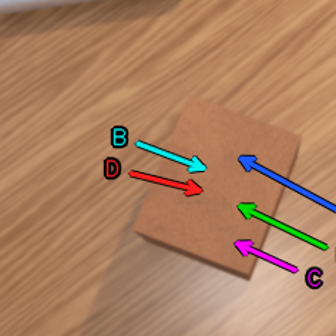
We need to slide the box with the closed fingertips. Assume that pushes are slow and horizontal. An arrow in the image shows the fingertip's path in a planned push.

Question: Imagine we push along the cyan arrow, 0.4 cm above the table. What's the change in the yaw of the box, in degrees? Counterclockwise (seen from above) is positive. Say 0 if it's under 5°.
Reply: -17
